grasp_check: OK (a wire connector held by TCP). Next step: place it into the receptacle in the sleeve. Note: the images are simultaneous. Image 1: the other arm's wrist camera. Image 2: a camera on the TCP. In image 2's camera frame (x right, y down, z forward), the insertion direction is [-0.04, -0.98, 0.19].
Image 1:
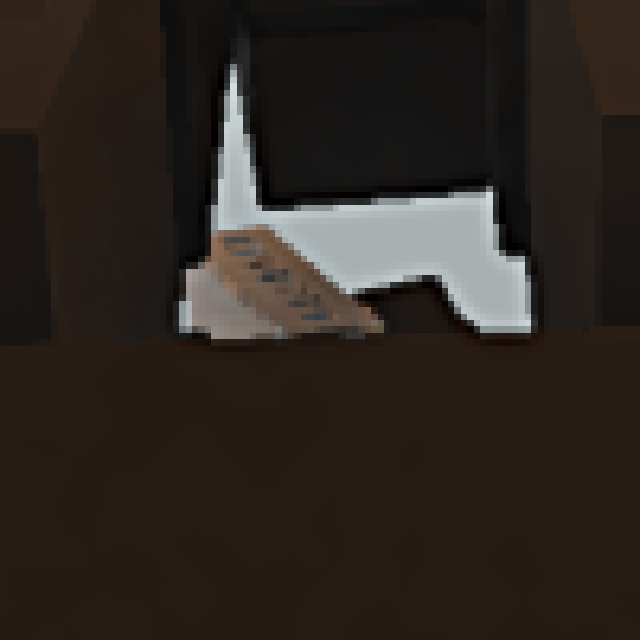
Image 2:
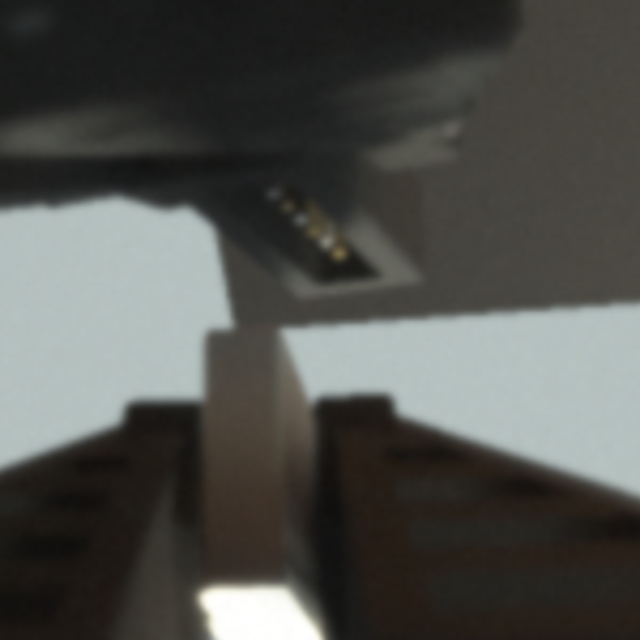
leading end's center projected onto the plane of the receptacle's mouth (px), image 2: (264, 256)

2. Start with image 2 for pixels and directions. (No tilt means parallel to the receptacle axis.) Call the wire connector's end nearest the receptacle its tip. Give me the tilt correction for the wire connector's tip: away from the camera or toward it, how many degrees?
Toward the camera, 7°

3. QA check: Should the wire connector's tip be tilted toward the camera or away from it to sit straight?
The tip should be tilted 7° toward the camera.
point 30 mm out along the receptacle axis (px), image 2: (318, 637)
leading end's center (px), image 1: (275, 275)
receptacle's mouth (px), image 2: (302, 238)
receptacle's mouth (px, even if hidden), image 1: (346, 108)
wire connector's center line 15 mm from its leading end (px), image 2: (270, 577)

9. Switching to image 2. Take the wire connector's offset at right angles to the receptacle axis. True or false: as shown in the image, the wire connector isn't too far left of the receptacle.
False

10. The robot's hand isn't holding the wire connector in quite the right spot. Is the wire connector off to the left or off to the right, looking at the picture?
It's off to the left.
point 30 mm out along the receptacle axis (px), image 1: (371, 611)
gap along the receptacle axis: 10.4 mm
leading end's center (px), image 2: (269, 387)

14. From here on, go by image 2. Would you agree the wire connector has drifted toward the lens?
No
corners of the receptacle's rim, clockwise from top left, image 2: (204, 191), (284, 178), (386, 277), (317, 287)

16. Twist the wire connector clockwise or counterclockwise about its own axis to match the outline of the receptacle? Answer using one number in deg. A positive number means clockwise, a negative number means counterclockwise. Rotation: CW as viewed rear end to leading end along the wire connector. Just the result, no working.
-11

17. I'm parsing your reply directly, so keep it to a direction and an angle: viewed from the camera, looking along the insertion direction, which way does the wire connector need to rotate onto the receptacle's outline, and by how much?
counterclockwise 11°
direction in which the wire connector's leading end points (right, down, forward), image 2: [-0.02, -0.95, 0.31]

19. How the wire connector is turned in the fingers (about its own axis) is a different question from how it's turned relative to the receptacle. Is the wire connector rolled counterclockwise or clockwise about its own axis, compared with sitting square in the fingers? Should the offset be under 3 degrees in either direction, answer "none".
counterclockwise
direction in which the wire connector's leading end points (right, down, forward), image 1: [-0.07, -0.99, -0.13]
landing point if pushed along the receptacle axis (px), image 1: (265, 97)

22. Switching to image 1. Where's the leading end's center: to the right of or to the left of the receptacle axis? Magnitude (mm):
left, 4.3 mm
